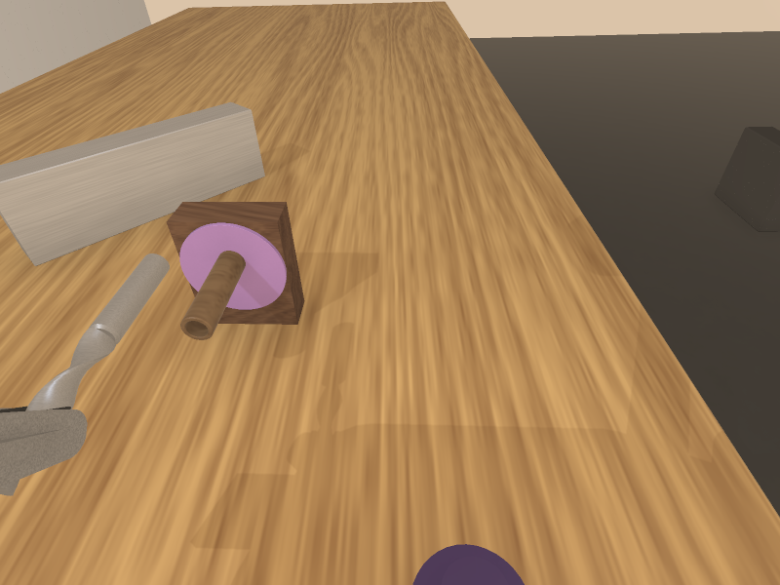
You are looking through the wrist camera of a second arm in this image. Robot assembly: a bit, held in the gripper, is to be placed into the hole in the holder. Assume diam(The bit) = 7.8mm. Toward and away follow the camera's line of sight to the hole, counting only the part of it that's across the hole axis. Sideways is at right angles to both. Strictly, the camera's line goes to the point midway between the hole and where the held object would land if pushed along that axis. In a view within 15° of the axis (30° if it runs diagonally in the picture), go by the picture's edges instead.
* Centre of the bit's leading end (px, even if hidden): (157, 262)
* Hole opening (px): (196, 329)
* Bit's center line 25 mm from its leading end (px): (117, 316)
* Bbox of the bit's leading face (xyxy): [147, 254, 168, 270]
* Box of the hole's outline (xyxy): [185, 321, 207, 337]
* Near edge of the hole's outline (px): (200, 323)
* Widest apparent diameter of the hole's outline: 24 px
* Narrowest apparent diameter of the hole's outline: 15 px
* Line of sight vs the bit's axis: 45°
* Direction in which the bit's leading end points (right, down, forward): [0.04, -0.63, 0.77]
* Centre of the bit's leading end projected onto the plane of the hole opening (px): (166, 250)
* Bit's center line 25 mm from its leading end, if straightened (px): (117, 316)
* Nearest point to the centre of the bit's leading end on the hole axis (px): (189, 342)
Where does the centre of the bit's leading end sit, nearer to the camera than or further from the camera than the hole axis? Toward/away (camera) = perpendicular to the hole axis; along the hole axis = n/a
Nearer
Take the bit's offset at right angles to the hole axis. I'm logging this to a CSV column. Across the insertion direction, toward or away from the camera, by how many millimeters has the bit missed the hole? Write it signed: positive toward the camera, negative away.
28
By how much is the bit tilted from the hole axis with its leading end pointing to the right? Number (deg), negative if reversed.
0
